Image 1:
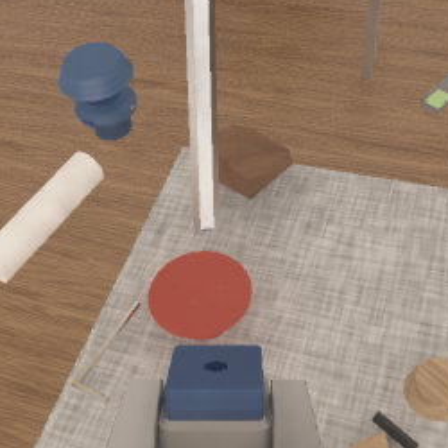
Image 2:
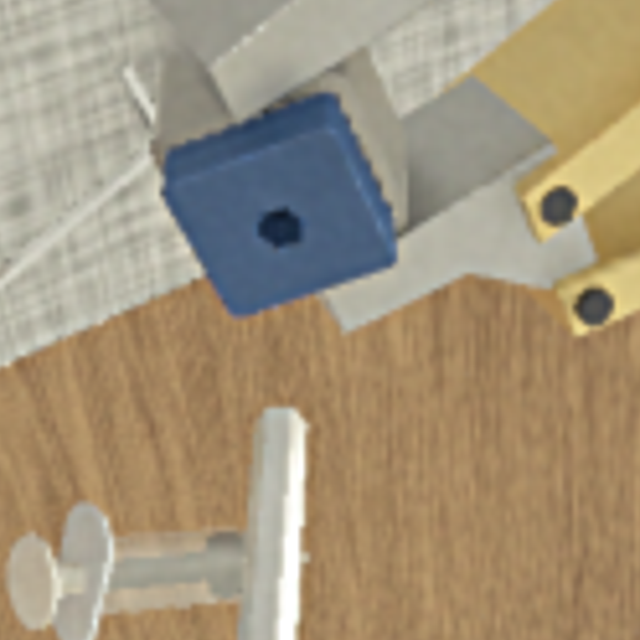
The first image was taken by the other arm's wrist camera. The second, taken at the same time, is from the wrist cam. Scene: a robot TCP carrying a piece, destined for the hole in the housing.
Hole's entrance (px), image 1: [216, 365]
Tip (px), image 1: [206, 227]
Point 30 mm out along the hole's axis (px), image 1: [212, 213]
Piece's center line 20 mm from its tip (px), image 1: [202, 106]
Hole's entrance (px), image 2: [280, 229]
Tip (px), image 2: [280, 421]
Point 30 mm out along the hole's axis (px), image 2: [275, 432]
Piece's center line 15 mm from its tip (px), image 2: [272, 543]
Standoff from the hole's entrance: 27.4 mm
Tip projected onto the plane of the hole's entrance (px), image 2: [284, 238]
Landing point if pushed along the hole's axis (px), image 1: [210, 365]

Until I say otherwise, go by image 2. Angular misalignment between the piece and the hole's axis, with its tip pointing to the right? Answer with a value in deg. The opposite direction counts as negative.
+2

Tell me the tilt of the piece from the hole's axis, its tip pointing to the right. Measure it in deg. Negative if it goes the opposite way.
+2

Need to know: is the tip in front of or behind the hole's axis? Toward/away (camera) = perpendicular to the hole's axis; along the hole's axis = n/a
Behind

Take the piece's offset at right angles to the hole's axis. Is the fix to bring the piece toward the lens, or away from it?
Toward the lens, 1.1 mm.

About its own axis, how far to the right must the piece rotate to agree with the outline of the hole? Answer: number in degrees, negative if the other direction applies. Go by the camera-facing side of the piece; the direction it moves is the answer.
-23
